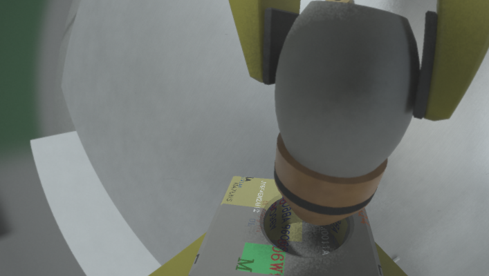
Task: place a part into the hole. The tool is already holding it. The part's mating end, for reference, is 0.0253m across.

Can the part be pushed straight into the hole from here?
Not yet. Tilt the part's tail end 5.0° to the left and 4.6° further from the camera, pivoting on its tip. Shift the part 2.3 mm to the left. Then guide it straight in.
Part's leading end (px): (317, 203)
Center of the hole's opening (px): (307, 218)
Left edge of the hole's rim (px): (264, 212)
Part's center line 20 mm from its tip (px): (334, 142)
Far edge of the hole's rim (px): (312, 191)
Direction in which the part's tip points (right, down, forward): [-0.08, 0.88, 0.47]
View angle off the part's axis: 42.9°
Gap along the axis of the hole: 7.4 mm
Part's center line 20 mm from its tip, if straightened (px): (326, 138)
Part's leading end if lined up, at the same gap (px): (309, 201)
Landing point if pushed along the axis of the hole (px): (315, 221)
